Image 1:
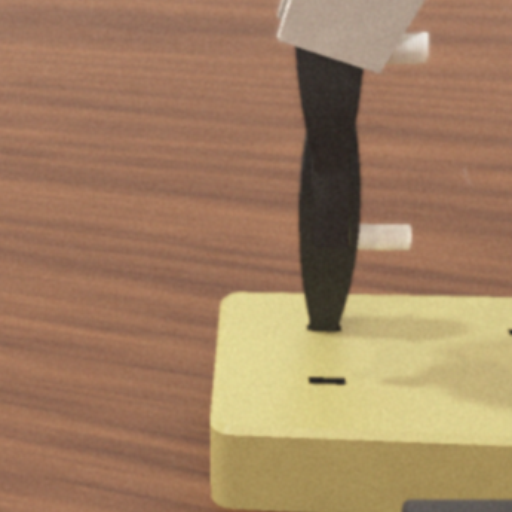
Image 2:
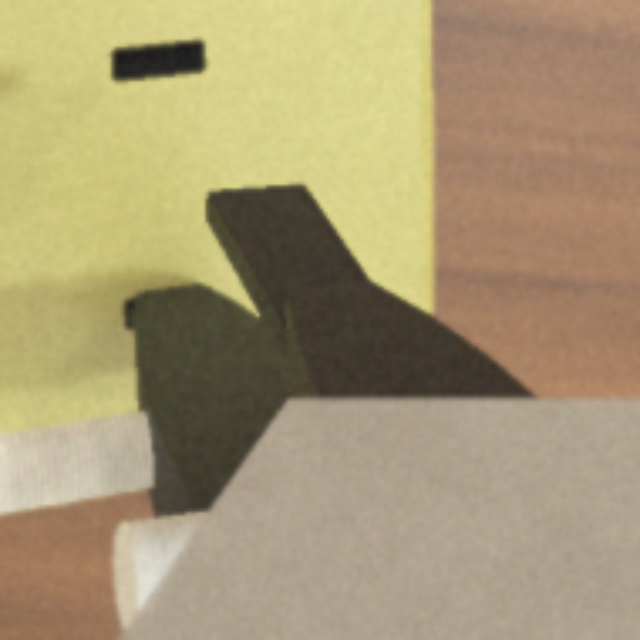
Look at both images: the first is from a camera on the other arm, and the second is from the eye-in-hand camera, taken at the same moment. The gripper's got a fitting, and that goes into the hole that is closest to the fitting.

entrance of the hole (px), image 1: (327, 380)
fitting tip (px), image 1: (331, 245)
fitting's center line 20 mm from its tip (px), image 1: (330, 102)
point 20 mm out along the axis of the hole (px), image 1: (332, 257)
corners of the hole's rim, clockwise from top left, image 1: (308, 376), (345, 377), (346, 385), (308, 384)
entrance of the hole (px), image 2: (158, 60)
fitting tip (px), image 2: (254, 200)
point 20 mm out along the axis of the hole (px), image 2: (240, 186)
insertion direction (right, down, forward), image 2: [-0.34, -0.25, 0.91]
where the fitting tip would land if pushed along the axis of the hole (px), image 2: (163, 60)
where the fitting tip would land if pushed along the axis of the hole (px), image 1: (325, 380)

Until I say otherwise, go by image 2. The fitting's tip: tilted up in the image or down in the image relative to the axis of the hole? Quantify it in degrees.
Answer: up, 5 degrees

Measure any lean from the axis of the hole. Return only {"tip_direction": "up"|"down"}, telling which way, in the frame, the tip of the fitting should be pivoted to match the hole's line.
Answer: {"tip_direction": "down"}

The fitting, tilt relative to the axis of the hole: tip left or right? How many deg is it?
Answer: left, 2 degrees

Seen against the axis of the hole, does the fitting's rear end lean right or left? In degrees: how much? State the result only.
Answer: right, 2 degrees

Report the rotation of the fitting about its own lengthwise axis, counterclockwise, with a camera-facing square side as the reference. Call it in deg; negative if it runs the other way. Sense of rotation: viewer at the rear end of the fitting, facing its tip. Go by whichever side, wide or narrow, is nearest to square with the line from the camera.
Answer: -32

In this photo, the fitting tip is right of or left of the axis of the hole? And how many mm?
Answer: 0 mm

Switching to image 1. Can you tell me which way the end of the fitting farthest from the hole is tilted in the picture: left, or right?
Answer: Left

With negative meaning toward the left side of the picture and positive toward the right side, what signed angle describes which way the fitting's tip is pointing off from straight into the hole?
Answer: +2°

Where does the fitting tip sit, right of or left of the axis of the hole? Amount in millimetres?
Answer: 0 mm
